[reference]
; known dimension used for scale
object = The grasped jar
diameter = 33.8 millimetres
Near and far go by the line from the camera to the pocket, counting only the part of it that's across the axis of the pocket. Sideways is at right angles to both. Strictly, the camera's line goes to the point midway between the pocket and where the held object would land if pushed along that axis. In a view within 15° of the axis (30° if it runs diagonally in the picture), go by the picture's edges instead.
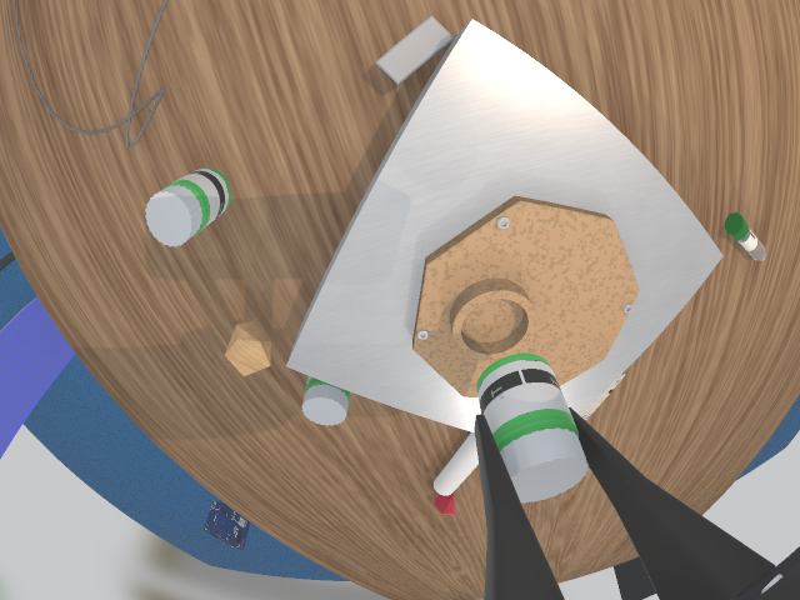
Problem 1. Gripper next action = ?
It's lined up and straight, so push it straight in.
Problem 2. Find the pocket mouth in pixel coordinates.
x=495, y=328
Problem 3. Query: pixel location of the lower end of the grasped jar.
x=513, y=379
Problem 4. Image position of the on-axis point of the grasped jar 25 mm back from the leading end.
x=528, y=425
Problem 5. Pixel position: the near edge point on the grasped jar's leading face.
x=506, y=356
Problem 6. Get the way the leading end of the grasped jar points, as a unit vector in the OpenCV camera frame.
[0.00, -0.54, 0.84]
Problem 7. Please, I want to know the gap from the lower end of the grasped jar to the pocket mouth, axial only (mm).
37.0
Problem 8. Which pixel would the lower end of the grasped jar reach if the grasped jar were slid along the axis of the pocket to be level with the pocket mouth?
x=496, y=327
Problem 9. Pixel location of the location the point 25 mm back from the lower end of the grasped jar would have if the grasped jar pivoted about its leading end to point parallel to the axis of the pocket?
x=528, y=425
